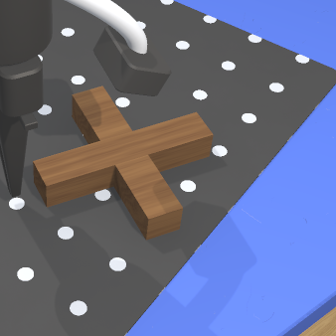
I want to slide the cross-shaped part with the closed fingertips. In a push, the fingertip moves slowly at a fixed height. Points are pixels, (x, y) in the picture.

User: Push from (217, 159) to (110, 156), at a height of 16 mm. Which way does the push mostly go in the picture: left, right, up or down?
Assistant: left

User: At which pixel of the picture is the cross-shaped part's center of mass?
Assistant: (123, 158)

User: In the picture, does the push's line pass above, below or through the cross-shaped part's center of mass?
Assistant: Through it

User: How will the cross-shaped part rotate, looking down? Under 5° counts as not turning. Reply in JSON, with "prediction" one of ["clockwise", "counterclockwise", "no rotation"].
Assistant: {"prediction": "no rotation"}
